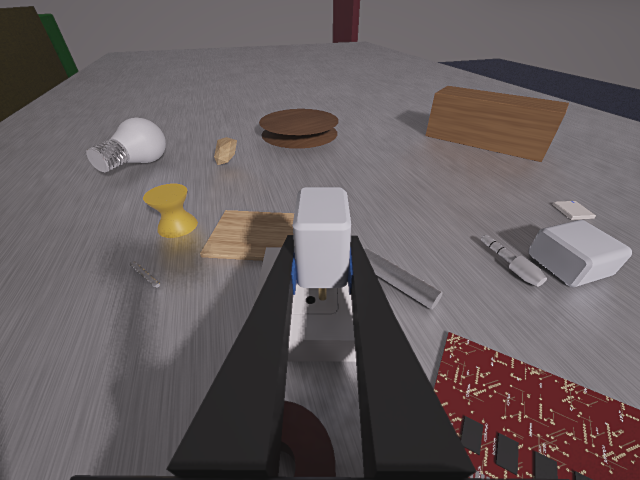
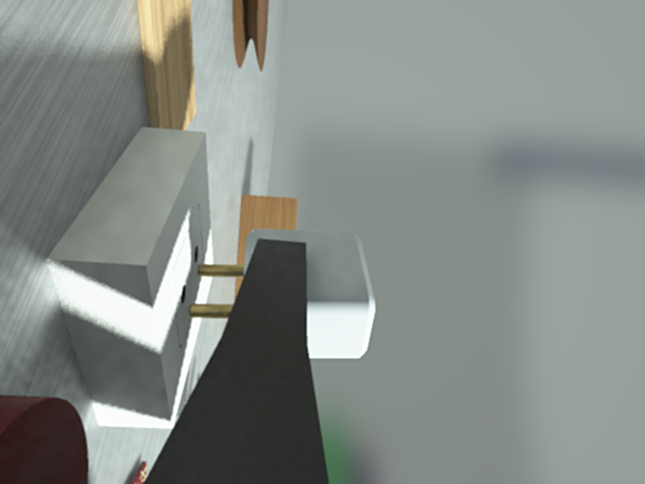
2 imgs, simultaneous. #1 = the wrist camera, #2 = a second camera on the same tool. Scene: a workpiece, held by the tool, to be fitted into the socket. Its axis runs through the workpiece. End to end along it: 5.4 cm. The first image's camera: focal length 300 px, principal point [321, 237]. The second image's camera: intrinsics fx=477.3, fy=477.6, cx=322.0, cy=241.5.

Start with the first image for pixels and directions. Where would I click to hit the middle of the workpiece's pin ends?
[322, 286]

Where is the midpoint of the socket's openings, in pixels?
[311, 287]

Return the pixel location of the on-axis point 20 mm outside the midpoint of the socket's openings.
[310, 262]

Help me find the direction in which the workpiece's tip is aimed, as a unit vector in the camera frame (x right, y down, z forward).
[0.01, 0.81, 0.58]

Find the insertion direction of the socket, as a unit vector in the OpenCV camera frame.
[0.00, 0.77, 0.63]

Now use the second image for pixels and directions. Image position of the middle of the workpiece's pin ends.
[194, 289]

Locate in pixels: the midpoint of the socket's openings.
[190, 273]

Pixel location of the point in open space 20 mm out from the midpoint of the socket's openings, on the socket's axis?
[255, 277]

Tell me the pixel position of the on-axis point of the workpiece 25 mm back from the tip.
[273, 290]

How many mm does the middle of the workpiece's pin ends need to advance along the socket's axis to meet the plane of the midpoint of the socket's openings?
0.8 mm

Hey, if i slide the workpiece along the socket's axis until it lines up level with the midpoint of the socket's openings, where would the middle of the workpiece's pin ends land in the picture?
[191, 289]

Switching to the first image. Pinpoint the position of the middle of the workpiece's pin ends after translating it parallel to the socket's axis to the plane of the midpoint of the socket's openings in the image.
[322, 287]

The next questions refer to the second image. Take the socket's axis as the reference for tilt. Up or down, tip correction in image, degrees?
Up 2.6°

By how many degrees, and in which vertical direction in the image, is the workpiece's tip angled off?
2.6° down

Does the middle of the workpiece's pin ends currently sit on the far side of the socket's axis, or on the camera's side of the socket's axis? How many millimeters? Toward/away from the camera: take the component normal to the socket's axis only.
4.5 mm to the far side

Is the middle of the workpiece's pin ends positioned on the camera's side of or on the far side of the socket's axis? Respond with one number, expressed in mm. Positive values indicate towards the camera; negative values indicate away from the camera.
-4.5
